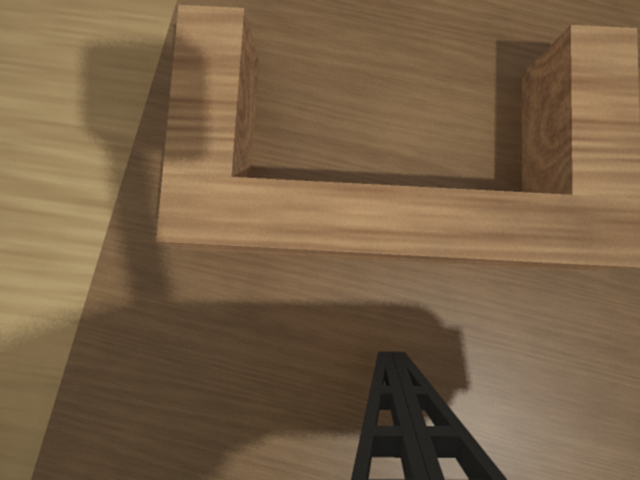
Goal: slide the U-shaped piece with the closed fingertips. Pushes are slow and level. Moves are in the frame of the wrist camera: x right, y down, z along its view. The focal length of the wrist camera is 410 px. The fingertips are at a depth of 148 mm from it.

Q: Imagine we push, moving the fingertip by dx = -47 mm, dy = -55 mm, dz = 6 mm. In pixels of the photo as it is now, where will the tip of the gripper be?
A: [263, 204]

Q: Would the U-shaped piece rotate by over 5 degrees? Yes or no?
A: Yes
